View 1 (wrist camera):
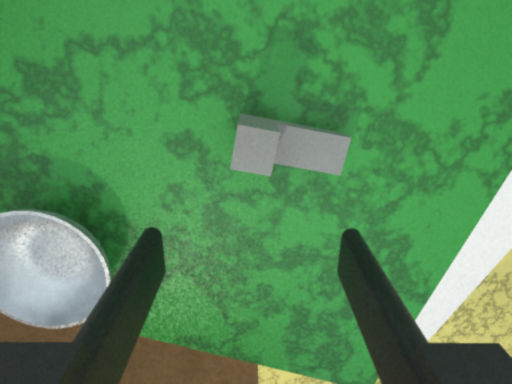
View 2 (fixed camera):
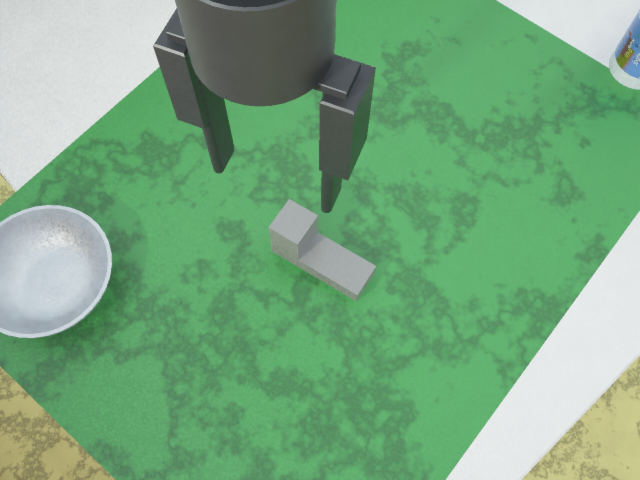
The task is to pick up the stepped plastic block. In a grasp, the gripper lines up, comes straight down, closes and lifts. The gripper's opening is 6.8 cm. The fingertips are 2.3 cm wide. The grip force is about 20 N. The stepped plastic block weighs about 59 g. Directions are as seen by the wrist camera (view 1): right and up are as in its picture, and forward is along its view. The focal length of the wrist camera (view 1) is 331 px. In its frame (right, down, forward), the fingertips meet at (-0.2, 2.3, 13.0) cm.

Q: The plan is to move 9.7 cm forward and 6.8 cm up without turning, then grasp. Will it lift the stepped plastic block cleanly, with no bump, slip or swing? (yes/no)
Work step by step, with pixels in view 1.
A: Open fingertips: (204, 126) and (303, 127)
Their height above the table: 2.9 cm
Way in: clear.
The fingers overlap it by 2.0 cm from their tips.
Width at the pads: 2.8 cm
Once gripped, the pads press on it about 5° from head-on.
Weight: about 59 g
Center of mass: (277, 144), 2.1 cm horizontally from the middle of where it's gripped
The pads can hold that.
Answer: yes
